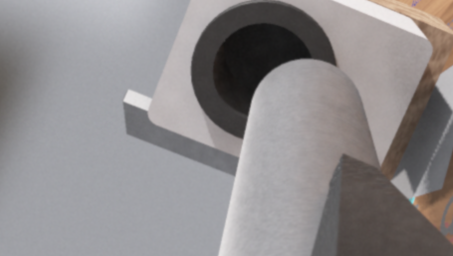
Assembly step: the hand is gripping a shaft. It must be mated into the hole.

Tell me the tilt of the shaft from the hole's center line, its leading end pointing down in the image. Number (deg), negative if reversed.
0
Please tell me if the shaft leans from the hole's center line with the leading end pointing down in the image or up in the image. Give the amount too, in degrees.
0 degrees
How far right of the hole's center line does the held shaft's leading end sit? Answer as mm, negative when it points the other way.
+13
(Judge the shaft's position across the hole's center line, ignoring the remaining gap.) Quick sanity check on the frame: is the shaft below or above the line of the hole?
Below
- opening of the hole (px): [263, 73]
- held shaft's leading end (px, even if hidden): [306, 111]
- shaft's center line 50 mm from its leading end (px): [309, 183]
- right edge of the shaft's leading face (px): [355, 111]
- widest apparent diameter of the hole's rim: 102 px
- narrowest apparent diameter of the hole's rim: 98 px
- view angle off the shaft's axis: 17 degrees
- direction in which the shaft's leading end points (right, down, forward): [0.00, -0.19, 0.98]
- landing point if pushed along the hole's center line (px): [306, 88]
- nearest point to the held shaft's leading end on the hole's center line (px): [259, 94]
